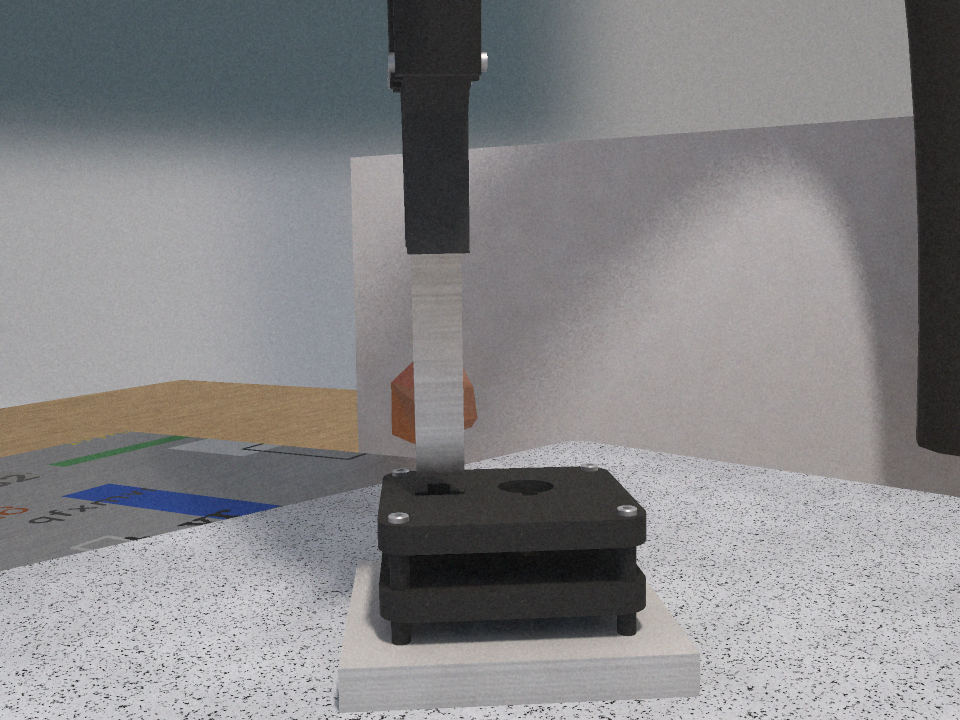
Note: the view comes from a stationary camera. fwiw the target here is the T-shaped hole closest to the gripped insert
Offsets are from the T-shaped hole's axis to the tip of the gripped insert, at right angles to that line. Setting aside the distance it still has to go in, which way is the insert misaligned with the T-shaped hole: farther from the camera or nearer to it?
Nearer
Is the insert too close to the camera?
Yes.
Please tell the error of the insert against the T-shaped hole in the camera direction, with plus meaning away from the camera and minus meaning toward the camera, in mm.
-4 mm
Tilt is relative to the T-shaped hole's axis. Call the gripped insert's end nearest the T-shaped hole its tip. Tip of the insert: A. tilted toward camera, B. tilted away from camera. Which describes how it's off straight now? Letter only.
B
